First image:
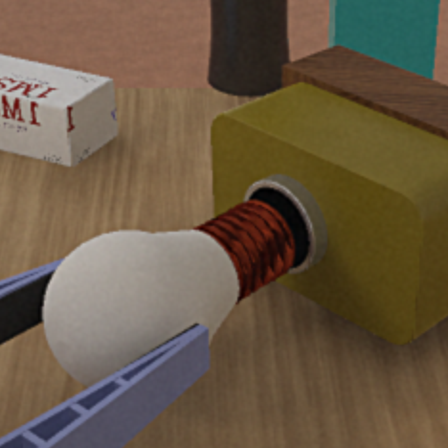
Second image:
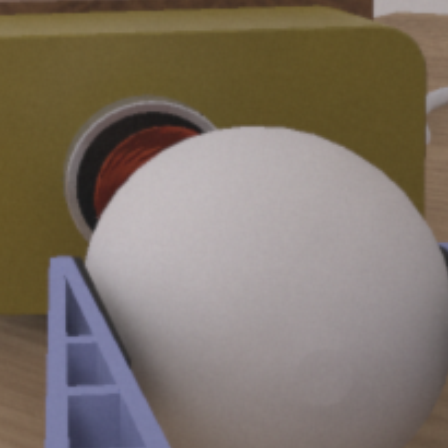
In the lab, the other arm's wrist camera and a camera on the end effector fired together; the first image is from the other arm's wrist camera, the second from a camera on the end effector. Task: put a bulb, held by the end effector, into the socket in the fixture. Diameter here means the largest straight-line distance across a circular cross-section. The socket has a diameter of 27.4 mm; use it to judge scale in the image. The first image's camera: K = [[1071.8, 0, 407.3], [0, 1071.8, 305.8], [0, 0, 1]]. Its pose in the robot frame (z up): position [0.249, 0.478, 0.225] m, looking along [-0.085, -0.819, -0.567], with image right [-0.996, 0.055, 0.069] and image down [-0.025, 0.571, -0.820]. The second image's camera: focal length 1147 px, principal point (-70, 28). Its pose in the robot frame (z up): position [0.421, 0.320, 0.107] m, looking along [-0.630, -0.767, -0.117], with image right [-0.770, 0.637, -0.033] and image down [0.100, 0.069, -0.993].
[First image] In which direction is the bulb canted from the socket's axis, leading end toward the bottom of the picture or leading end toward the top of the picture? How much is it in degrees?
up, 2 deg
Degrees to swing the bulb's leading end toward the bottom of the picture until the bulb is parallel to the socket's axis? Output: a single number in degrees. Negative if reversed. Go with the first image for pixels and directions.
2
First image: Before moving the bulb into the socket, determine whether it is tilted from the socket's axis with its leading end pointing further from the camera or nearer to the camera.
further
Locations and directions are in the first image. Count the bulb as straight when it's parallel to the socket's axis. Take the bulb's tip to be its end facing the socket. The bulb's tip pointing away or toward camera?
away
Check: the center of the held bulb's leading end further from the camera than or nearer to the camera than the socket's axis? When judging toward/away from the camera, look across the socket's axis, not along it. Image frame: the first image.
nearer
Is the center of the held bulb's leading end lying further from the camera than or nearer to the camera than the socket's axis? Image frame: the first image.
nearer
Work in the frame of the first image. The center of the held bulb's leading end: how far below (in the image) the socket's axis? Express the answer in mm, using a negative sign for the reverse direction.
1
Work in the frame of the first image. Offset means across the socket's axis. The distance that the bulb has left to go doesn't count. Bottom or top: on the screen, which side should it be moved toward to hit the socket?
top
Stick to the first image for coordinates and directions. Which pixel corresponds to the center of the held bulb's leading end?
(265, 237)
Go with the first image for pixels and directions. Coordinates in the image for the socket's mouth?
(277, 228)
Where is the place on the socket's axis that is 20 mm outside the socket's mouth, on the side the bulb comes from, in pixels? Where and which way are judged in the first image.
(230, 252)
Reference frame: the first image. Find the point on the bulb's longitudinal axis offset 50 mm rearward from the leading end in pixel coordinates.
(143, 306)
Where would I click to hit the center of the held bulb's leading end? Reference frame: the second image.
(164, 195)
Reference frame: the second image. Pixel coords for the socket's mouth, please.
(151, 186)
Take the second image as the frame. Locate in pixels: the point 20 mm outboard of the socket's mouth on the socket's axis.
(171, 217)
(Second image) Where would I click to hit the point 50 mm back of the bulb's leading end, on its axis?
(249, 292)
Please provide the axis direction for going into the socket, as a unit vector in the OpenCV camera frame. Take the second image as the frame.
[0.03, -0.12, 0.99]
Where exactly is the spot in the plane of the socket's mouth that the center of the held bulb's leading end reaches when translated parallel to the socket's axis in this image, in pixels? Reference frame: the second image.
(158, 185)
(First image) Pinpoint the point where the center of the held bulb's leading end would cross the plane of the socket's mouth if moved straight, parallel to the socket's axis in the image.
(280, 229)
